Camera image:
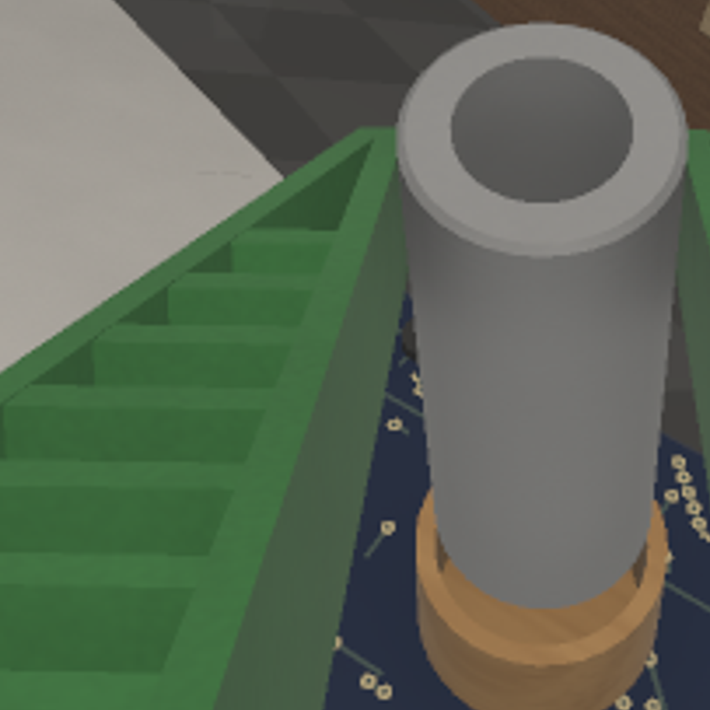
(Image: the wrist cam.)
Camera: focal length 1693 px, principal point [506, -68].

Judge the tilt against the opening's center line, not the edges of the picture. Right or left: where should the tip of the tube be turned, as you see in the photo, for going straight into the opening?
left
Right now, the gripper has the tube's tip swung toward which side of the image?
Right
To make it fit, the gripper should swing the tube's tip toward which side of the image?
Left
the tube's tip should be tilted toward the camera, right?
yes
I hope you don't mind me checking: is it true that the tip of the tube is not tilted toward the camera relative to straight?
Yes
